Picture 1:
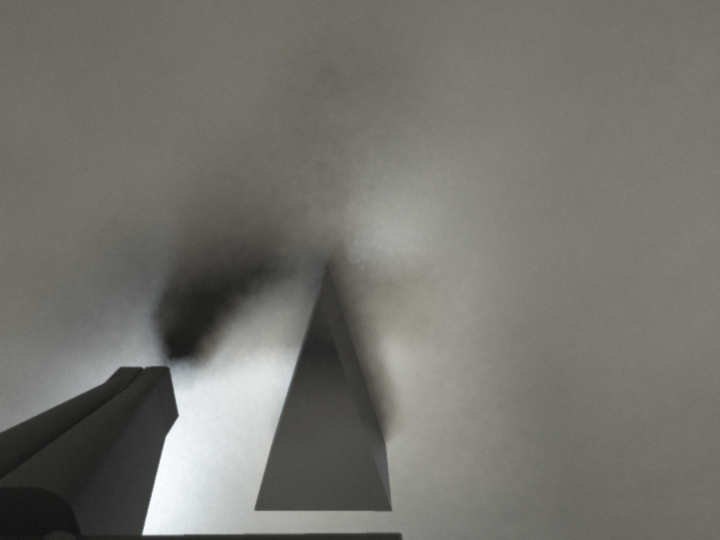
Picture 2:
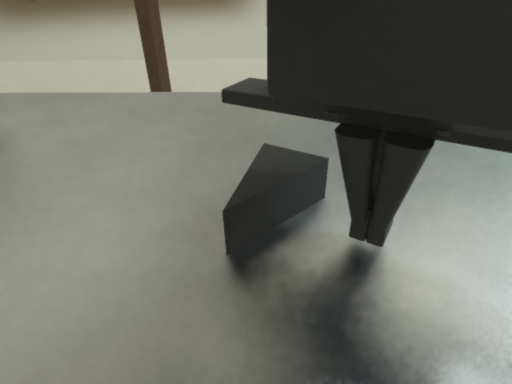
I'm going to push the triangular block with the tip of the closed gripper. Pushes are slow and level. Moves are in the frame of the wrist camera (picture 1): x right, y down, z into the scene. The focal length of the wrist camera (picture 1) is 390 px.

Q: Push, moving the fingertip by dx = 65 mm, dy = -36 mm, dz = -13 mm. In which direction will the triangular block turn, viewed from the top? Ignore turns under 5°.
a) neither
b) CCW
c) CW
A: c

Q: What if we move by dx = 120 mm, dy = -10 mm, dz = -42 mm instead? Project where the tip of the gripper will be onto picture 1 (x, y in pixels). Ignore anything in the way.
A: (682, 409)

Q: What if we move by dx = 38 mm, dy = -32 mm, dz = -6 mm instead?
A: (277, 283)

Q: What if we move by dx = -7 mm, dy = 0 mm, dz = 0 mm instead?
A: (125, 391)
